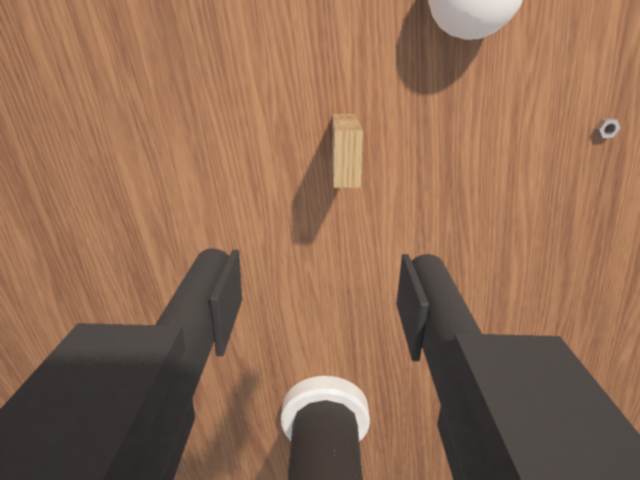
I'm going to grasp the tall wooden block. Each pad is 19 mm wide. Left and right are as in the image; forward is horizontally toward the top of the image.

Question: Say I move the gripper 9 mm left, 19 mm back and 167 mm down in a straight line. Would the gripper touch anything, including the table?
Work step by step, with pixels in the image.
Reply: Path of the gripper's tip: (319, 277) to (310, 182)
Height above the table: 206 mm to 38 mm
After 136 mm, a finger hits the tall wooden block at (360, 182).
Answer: Yes
